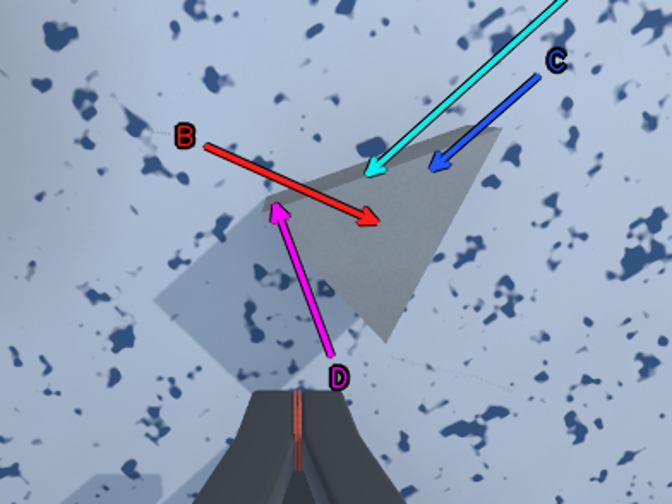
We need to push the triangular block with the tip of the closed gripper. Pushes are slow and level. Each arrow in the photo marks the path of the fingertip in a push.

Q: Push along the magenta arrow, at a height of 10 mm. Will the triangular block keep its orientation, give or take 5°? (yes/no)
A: no
